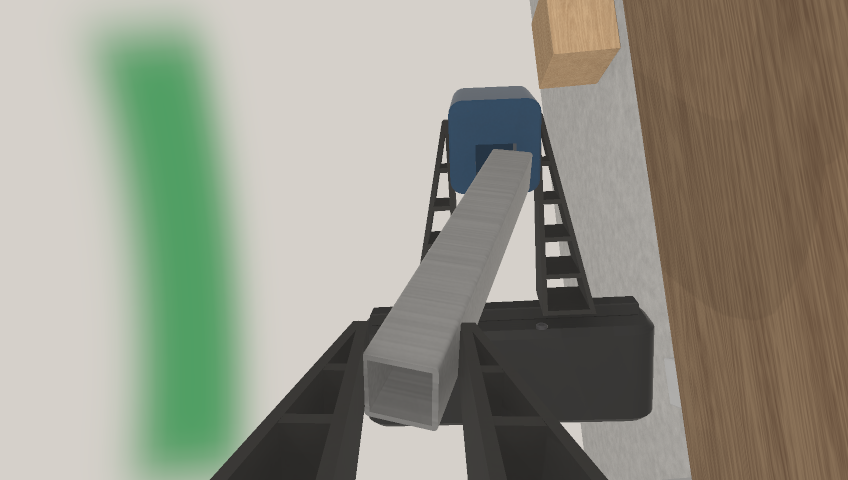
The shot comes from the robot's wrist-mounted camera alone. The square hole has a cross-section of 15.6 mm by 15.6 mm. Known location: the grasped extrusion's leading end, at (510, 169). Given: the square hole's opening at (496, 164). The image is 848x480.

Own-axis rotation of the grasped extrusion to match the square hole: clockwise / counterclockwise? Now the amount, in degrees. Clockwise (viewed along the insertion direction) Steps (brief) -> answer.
Across its tip, its midline runs from (491, 167) to (530, 171)
Matched to the square hole, that would run from (491, 169) to (530, 170)
So it's rolled about 4° clockwise
Final answer: 4° counterclockwise

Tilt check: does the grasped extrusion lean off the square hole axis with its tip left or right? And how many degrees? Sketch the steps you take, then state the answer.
Tip at (510, 169)
50 mm back along its center line: (483, 224)
If it were straight, that would be at (521, 210)
The difference has a component of 36.2 px left
At about 3.38 px/mm, that's 36.2 / 3.38 = 10.7 mm
Its back end leans asin(10.7 / 50) = 12° that way, so its tip points right
Final answer: 12° right

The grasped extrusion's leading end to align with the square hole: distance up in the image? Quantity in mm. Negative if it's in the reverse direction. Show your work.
Tip at (510, 169), square hole at (496, 164)
Gap along the axis ≈ 6.5 mm
Pushed straight in, it lands at (509, 165)
Its miss has a component of 1.3 px down in the image
Scale that way ≈ 2.54 px/mm
Offset = 1.3 / 2.54 = 0.5 mm
Final answer: 0.5

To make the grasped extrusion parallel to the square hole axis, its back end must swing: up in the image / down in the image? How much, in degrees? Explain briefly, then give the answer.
Tip at (510, 169)
50 mm back along its center line: (483, 224)
If it were straight, that would be at (521, 210)
The difference has a component of 16.3 px down in the image
At about 3.19 px/mm, that's 16.3 / 3.19 = 5.1 mm
Its back end leans asin(5.1 / 50) = 6° that way, so its tip points up in the image
Final answer: 6° up

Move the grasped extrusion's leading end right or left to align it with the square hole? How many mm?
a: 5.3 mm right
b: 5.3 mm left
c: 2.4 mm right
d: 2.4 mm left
b

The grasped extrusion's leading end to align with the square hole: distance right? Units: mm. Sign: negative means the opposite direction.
-5.3
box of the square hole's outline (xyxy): [475, 143, 516, 184]
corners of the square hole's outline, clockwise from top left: (475, 144), (516, 143), (516, 183), (476, 184)
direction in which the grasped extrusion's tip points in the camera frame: [0.29, -0.43, 0.85]
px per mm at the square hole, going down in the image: 2.5
